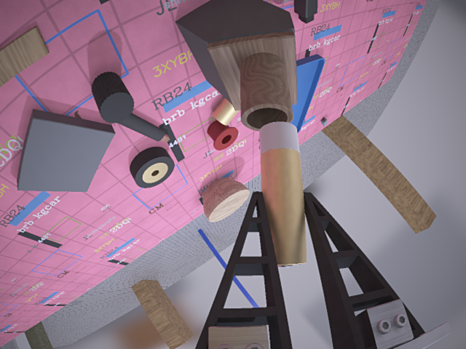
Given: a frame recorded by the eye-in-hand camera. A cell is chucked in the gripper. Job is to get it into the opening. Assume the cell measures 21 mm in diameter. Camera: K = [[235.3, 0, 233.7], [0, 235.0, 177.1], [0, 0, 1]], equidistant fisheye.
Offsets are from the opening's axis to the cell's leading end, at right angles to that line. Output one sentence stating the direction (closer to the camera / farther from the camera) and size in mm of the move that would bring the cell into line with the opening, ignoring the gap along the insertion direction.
Move it 1.8 mm closer to the camera.

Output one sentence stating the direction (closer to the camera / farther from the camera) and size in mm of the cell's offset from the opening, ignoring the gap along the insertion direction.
The cell is 1.8 mm farther from the camera.

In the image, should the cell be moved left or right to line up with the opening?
Left

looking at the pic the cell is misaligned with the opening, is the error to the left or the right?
to the right

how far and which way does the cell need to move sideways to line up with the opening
5.5 mm left
